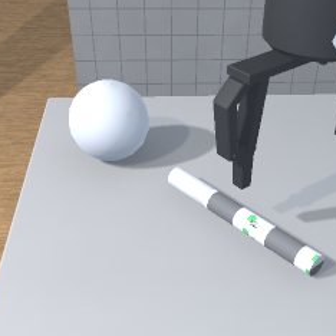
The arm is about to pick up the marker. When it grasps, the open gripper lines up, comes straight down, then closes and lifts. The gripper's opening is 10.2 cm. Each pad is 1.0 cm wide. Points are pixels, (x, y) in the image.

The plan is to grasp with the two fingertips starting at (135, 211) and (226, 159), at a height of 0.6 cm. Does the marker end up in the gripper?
Yes.
